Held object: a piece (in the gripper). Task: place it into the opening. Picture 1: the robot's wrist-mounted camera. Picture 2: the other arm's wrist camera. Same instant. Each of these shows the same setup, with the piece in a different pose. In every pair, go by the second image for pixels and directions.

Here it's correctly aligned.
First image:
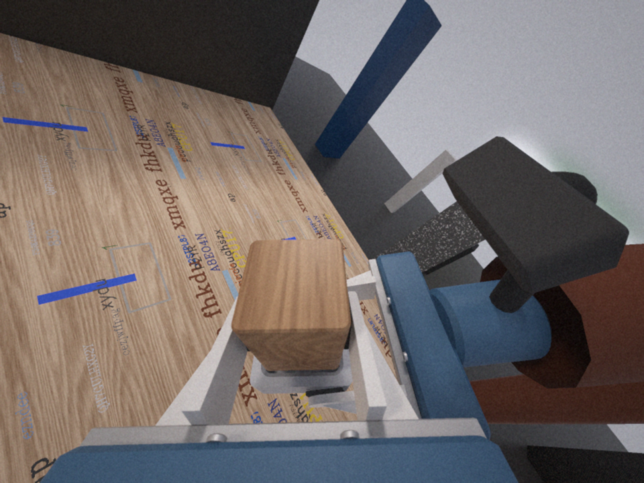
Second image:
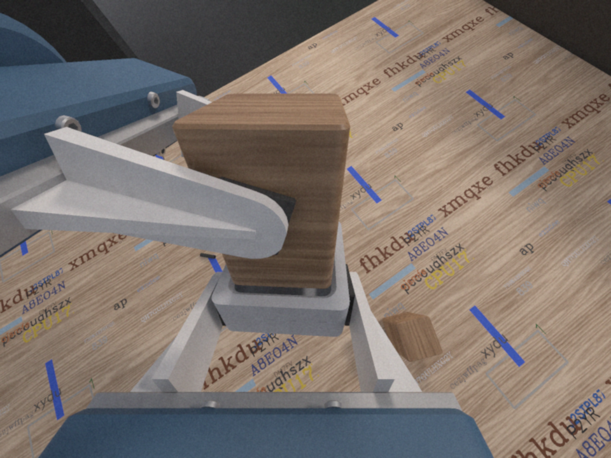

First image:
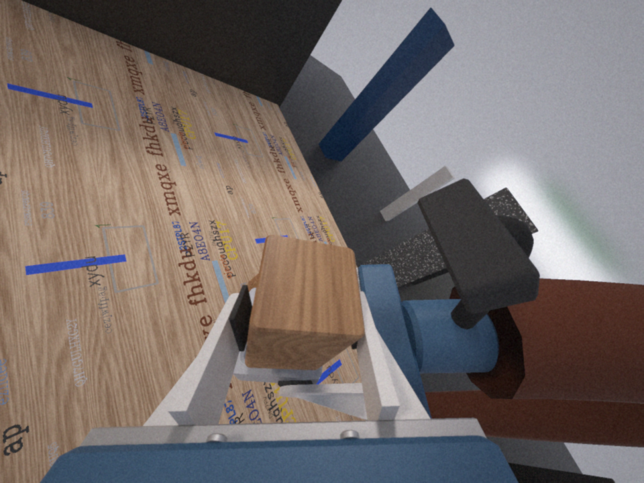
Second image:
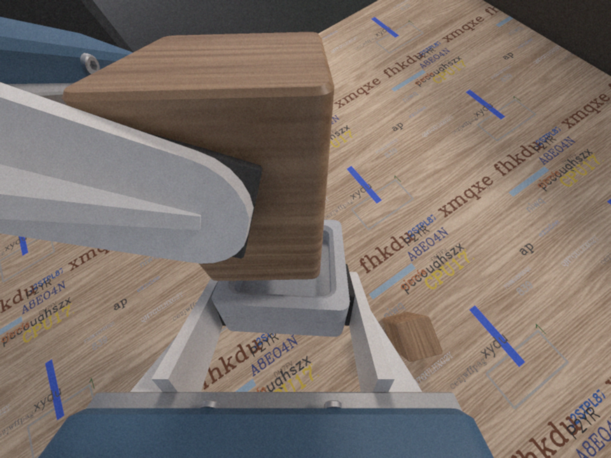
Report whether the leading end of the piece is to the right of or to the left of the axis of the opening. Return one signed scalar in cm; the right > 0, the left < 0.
-0.67
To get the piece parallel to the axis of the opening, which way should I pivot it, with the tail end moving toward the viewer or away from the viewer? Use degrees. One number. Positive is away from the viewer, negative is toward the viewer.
+10
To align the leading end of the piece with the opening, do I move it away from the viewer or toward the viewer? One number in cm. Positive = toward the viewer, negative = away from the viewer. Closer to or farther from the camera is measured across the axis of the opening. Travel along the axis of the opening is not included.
-0.22
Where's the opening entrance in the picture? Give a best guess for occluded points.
[287, 254]

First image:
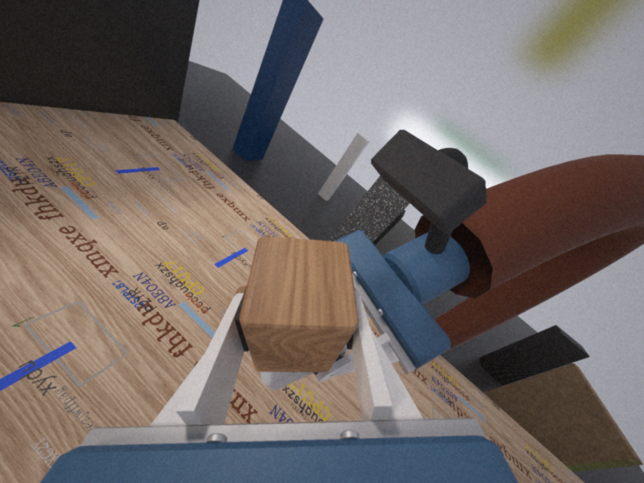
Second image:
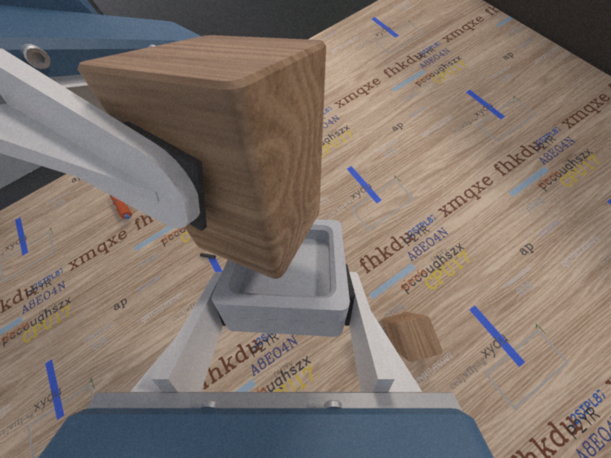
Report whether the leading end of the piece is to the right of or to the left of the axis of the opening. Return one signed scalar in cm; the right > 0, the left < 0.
-0.96
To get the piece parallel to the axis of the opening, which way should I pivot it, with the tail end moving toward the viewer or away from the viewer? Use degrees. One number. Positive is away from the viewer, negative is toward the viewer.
+8
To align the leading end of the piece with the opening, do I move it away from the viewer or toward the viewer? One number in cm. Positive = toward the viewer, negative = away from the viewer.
+0.46
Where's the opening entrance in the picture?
[287, 254]
